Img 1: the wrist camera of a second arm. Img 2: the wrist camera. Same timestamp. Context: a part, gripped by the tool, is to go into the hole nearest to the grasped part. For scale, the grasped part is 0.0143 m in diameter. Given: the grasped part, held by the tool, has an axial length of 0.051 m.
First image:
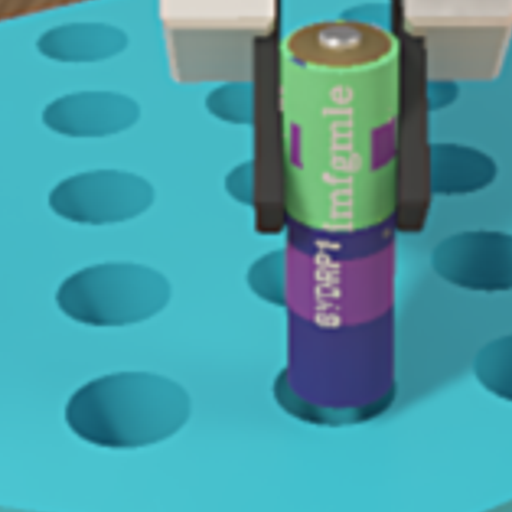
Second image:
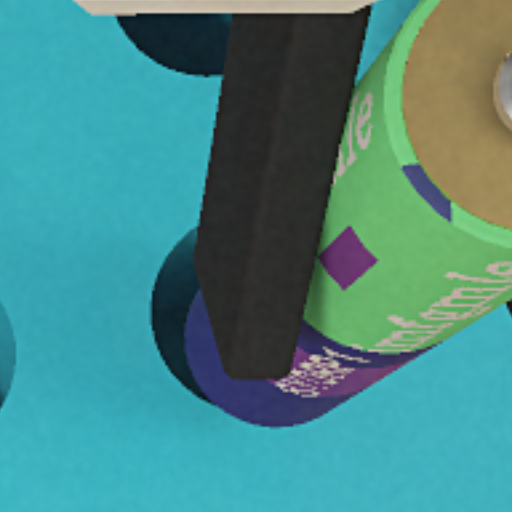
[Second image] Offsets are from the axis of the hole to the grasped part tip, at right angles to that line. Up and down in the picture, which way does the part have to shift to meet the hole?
Up
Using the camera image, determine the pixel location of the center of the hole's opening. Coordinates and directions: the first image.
(334, 388)
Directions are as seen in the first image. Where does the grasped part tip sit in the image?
(340, 378)
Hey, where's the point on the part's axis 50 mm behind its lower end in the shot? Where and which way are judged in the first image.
(339, 43)
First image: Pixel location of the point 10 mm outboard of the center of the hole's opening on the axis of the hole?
(335, 327)
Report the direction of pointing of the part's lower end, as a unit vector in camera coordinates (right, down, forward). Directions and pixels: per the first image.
[0.00, 0.88, 0.47]
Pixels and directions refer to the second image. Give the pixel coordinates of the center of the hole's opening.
(254, 310)
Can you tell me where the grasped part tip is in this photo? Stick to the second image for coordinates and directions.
(275, 338)
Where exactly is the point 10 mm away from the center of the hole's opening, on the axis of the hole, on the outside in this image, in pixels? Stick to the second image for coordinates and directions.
(287, 279)
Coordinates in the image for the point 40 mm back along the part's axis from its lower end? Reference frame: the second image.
(464, 167)
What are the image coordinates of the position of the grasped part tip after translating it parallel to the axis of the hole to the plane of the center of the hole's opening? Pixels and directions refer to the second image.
(263, 348)
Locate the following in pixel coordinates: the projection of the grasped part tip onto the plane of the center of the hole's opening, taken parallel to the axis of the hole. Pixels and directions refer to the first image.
(340, 402)
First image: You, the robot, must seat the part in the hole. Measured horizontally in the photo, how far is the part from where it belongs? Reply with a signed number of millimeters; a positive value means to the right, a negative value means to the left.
+1 mm
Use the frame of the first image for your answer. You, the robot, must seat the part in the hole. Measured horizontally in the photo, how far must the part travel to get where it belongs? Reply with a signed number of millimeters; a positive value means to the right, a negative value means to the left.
-1 mm
